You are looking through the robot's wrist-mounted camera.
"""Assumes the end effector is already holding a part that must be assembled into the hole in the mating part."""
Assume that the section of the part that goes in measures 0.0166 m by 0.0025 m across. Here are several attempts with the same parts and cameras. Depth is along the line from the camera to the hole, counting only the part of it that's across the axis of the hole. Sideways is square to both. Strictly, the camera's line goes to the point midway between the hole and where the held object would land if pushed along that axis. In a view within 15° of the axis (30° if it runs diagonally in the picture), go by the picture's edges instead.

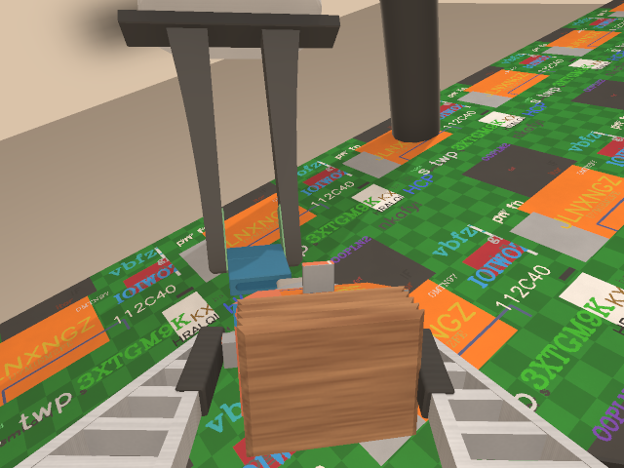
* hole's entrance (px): [261, 284]

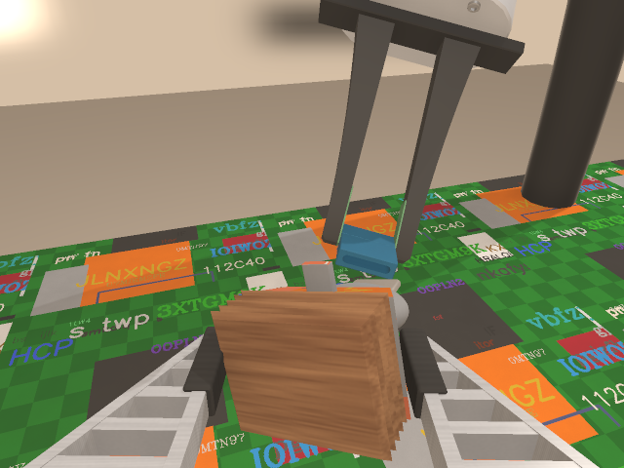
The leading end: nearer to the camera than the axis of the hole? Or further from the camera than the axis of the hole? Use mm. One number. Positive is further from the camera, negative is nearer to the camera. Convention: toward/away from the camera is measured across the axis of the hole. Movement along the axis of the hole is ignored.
3
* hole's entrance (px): [366, 264]

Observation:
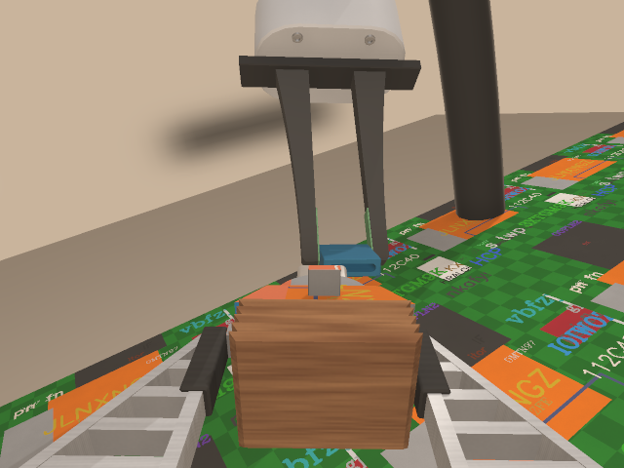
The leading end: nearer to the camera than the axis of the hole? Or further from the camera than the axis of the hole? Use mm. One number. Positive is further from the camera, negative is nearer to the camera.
-7
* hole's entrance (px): [352, 267]

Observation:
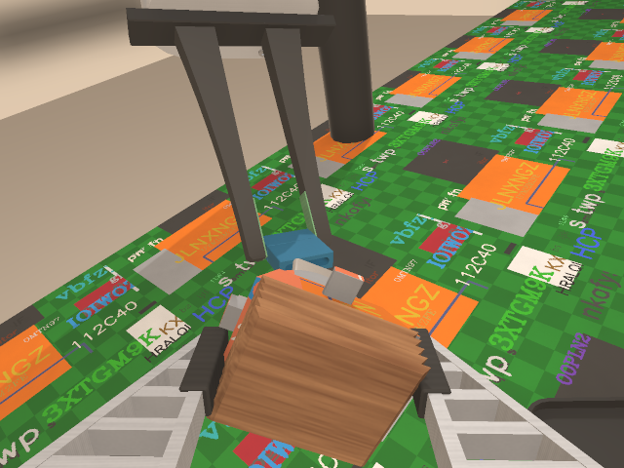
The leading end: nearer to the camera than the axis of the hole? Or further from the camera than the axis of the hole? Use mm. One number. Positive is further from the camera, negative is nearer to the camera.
-2
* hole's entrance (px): [307, 264]
